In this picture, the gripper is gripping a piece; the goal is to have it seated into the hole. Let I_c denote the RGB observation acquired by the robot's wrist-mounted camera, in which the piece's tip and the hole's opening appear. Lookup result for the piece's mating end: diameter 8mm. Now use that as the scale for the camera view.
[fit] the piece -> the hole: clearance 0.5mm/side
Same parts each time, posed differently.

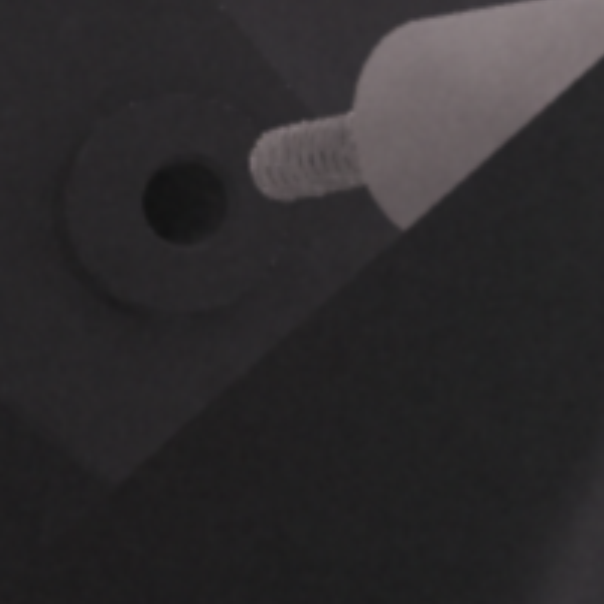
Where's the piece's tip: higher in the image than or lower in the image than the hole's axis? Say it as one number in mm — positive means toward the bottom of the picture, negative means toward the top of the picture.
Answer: -1.1
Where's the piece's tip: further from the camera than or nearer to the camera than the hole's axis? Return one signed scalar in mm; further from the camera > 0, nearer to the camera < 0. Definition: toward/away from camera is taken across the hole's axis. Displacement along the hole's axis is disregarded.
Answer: 1.6
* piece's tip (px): [282, 164]

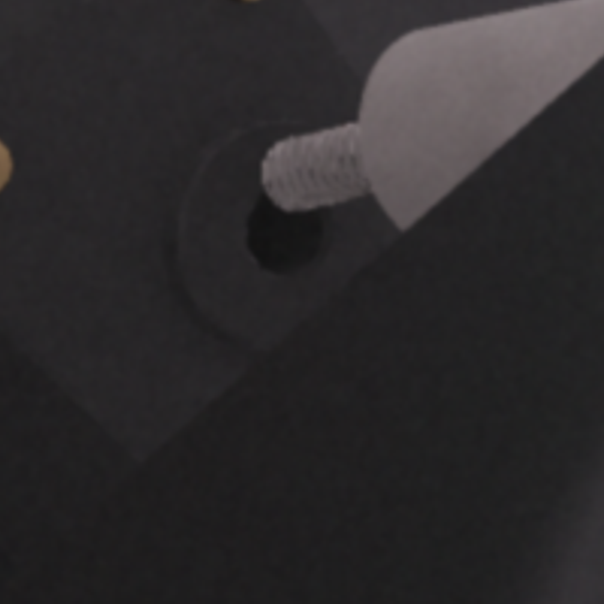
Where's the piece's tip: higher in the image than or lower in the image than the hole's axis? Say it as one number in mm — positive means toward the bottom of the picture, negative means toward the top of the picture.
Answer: -5.6
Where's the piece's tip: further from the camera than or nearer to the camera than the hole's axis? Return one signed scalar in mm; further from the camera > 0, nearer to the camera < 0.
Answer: 1.1
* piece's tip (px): [293, 174]

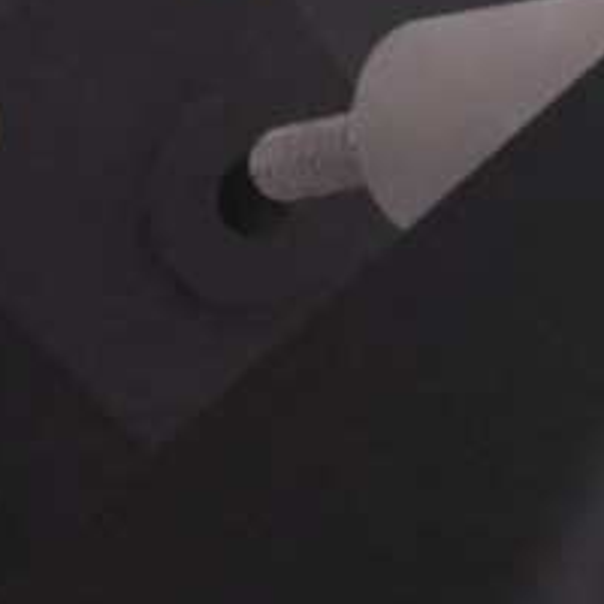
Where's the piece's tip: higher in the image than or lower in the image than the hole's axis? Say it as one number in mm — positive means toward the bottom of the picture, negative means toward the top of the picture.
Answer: -2.9
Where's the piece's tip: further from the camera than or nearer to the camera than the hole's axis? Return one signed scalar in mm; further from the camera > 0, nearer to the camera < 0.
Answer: -3.2
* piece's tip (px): [282, 164]

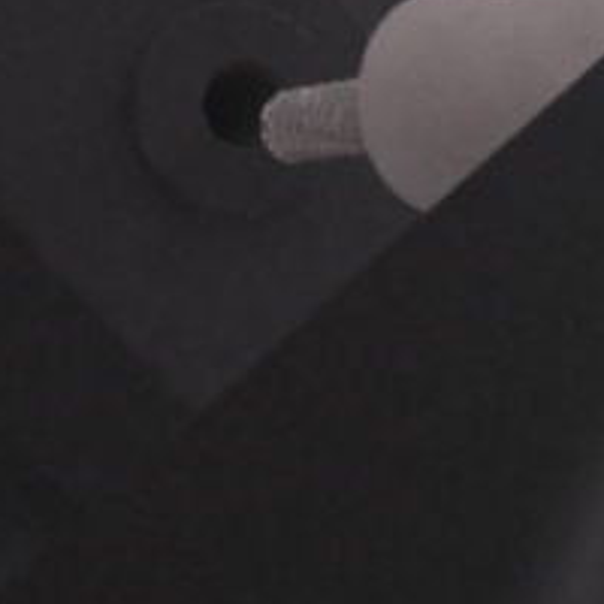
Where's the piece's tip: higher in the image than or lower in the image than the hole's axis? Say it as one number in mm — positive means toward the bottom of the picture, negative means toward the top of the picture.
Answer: 3.0
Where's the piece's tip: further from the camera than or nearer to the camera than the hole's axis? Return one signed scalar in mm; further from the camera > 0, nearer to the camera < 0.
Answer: -0.8
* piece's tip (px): [292, 125]

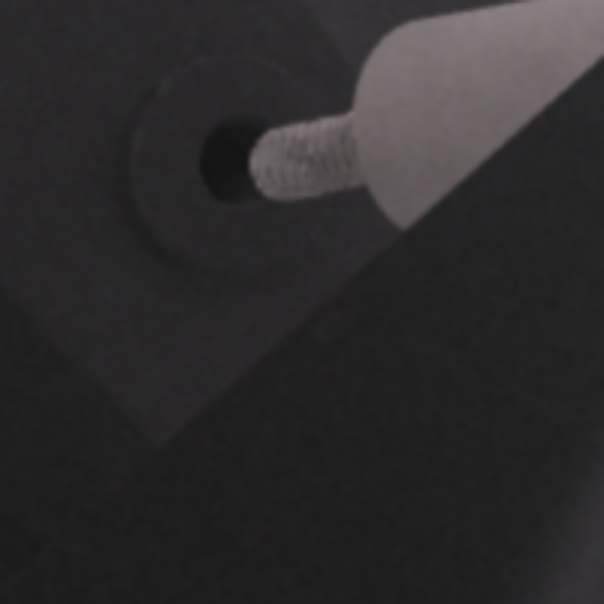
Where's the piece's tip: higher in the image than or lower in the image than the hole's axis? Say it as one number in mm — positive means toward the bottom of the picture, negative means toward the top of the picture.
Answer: 1.1
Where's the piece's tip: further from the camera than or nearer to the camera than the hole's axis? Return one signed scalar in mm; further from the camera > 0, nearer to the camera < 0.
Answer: -0.9
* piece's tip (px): [282, 164]

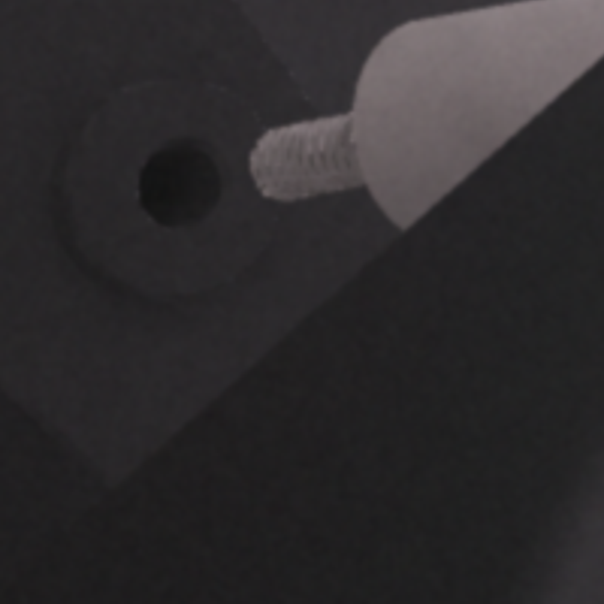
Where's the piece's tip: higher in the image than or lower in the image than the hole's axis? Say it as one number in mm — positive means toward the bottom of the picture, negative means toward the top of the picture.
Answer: 0.0
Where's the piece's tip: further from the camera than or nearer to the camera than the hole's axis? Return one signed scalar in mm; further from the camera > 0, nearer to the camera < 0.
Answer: 0.0
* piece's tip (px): [282, 164]

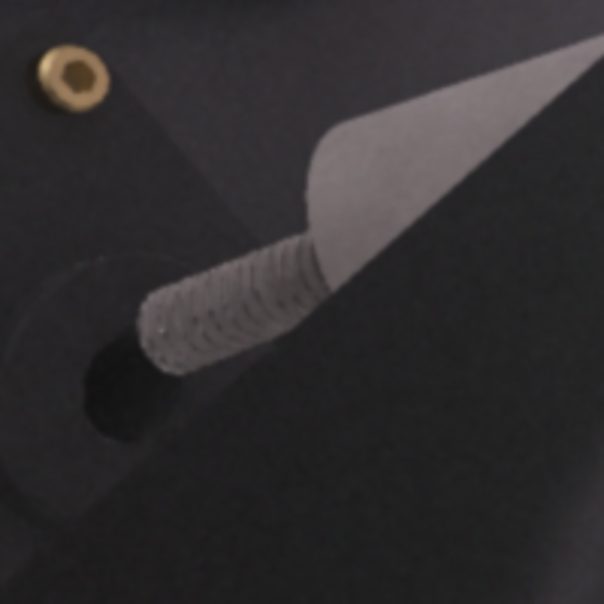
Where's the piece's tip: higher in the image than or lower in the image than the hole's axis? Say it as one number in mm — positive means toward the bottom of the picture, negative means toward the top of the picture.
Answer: -3.7
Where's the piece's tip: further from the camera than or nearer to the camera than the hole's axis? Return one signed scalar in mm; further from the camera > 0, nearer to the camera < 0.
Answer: -0.7
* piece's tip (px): [171, 331]
